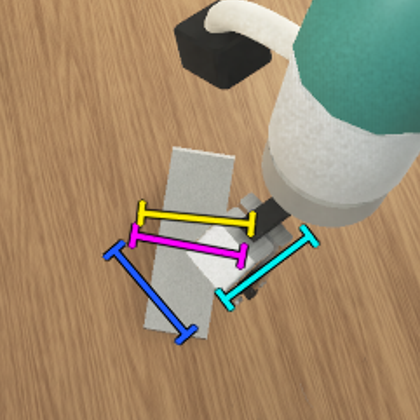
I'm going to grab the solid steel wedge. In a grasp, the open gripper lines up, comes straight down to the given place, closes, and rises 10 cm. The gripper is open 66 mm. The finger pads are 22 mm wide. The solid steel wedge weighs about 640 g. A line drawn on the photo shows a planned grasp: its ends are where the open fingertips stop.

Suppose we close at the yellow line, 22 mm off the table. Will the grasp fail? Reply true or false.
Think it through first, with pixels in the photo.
Open fingertips: (141, 213) and (251, 224)
Way in: clear.
The fingers overlap it by 9 mm from their tips.
Width at the pads: 38 mm
Once gripped, the pads press on it head-on.
Weight: about 640 g
Center of mass: (191, 223), 1 mm horizontally from the middle of where it's gripped
The pads can hold that.
Answer: false
